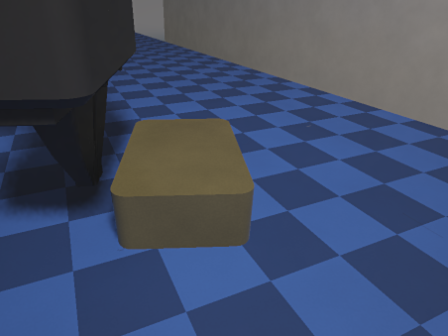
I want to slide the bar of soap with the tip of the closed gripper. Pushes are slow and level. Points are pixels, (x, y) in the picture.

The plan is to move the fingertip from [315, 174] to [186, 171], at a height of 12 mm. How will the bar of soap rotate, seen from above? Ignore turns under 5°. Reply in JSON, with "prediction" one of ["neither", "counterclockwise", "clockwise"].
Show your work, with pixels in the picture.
In the picture, it goes mostly left.
The center of mass is at [183, 170].
The push's line passes through the center of mass.
Pushing left, through the center of mass, slides it with almost no turn.
Answer: {"prediction": "neither"}
